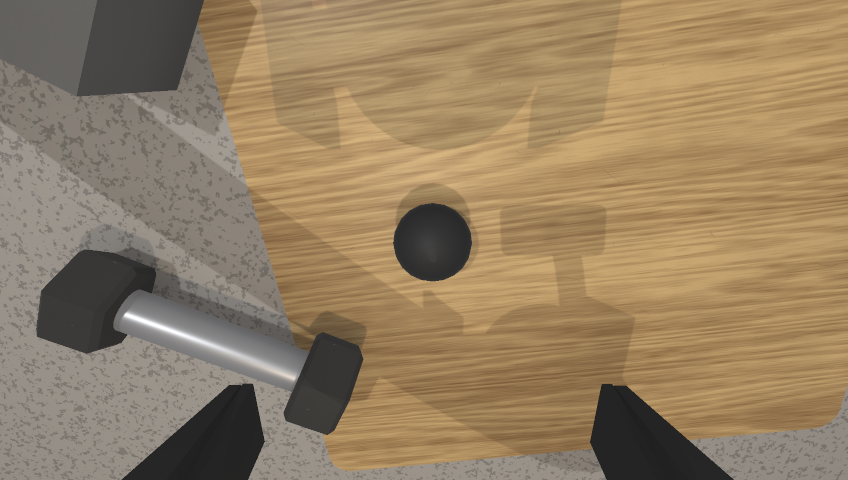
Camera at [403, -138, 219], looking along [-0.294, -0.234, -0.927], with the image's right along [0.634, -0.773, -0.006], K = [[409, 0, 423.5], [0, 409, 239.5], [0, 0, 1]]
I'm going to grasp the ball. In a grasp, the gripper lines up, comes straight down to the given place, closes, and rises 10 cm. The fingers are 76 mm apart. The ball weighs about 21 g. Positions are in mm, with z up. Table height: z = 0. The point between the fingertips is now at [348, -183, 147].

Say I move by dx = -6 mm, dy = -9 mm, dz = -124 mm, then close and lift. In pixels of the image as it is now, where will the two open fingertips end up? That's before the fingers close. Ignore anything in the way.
[359, 243] and [506, 243]

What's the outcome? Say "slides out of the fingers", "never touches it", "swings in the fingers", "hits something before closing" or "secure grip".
secure grip
